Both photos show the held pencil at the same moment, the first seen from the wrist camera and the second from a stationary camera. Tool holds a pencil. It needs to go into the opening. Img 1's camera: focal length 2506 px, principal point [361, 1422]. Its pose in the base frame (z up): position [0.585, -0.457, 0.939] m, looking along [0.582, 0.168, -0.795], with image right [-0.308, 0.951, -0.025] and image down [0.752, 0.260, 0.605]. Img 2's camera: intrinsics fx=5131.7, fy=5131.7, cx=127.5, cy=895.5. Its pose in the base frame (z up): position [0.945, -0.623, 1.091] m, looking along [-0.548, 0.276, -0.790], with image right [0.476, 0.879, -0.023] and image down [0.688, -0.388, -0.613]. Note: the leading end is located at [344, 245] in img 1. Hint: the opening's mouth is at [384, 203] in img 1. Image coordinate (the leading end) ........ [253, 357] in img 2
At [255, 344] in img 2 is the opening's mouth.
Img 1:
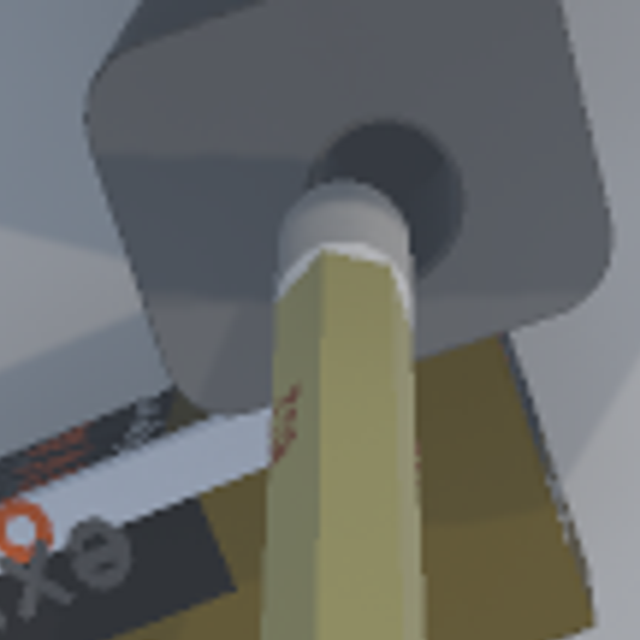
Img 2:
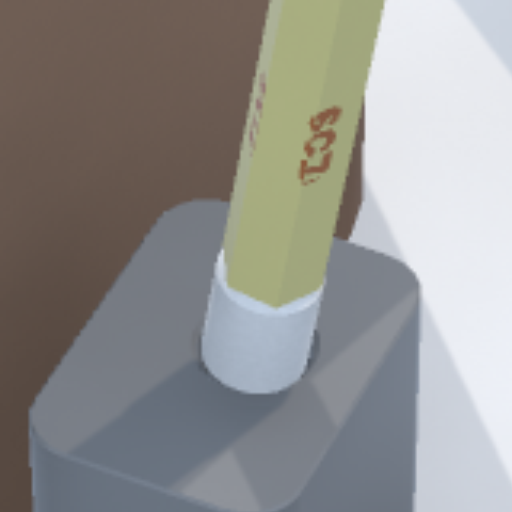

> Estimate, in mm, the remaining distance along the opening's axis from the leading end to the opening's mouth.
2.5 mm
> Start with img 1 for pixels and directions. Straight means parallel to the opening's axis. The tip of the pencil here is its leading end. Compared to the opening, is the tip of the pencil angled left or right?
Left.
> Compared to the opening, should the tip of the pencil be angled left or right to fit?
Right.
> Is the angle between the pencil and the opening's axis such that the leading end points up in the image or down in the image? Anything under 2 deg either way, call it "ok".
Up
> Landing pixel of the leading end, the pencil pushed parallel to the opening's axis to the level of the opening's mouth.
[345, 238]
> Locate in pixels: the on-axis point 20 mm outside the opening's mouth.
[379, 261]
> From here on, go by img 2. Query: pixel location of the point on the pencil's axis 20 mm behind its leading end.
[279, 228]
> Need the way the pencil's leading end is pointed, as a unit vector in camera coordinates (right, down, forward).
[-0.11, 0.54, 0.83]
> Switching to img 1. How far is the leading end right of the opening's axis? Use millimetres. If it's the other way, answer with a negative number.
-3.2
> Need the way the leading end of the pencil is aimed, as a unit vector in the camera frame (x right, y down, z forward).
[0.00, -0.72, 0.69]
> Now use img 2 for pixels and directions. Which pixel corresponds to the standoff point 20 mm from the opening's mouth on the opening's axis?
[254, 202]
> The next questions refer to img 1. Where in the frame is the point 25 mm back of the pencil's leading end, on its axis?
[344, 377]
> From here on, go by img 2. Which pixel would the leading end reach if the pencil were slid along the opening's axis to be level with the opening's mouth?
[253, 374]
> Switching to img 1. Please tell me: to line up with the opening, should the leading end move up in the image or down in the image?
Up
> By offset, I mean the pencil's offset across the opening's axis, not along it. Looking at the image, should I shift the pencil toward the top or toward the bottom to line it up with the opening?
Shift it toward the top of the image.
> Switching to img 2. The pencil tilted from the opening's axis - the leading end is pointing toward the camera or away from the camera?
Away
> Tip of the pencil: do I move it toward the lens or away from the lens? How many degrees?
Toward the lens, 5°
